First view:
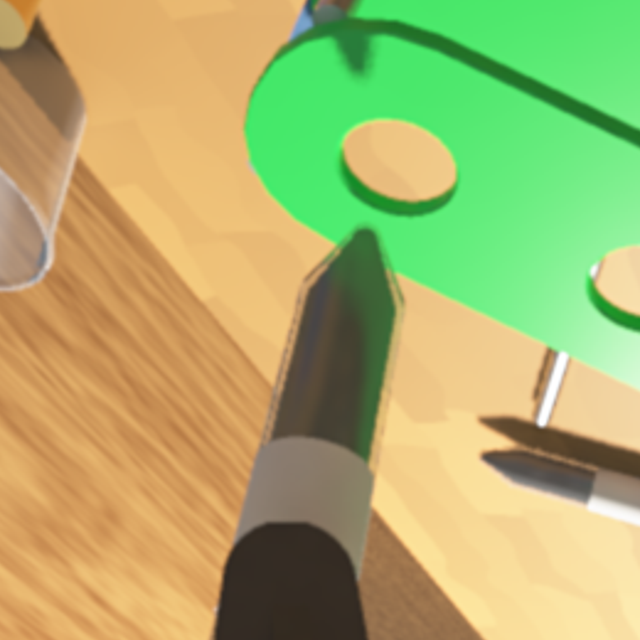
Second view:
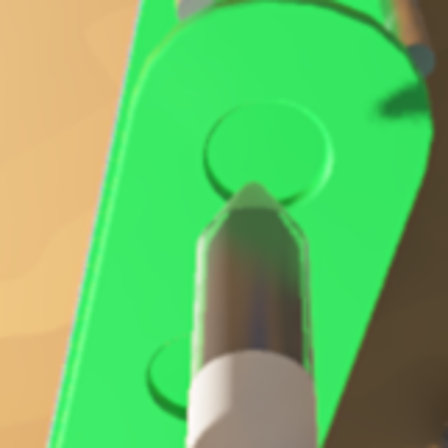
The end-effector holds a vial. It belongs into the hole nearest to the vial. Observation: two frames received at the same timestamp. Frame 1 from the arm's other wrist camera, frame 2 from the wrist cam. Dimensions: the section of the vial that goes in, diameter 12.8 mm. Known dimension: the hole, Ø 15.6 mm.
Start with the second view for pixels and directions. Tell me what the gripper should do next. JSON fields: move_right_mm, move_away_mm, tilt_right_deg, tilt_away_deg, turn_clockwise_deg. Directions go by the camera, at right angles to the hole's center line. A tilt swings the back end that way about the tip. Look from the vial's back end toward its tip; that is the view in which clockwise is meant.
{"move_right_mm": 2.0, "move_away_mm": 1.0, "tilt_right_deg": 2, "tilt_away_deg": -6, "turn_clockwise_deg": 0}

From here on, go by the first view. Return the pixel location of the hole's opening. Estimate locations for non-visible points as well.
[395, 169]

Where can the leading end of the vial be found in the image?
[367, 230]

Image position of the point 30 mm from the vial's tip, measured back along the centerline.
[323, 431]

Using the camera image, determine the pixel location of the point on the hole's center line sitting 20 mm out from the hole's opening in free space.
[354, 279]

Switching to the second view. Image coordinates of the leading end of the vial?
[253, 192]

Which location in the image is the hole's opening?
[267, 159]

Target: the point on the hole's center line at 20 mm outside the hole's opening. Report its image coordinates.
[273, 243]

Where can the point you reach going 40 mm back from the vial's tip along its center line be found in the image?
[253, 430]

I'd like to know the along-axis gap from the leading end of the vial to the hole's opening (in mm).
9.9 mm

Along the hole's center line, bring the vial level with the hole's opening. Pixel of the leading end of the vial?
[251, 152]

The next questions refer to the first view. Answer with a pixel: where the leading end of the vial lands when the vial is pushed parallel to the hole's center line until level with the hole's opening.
[386, 179]

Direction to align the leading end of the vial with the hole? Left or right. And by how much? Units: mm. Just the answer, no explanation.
right, 0.7 mm
